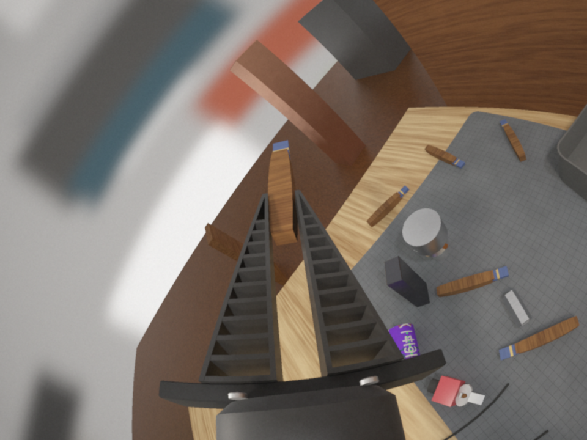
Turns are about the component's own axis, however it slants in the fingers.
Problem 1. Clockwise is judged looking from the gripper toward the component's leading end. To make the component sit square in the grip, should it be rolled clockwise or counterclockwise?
clockwise
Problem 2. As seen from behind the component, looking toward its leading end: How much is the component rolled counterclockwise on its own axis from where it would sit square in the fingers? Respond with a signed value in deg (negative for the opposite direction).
11
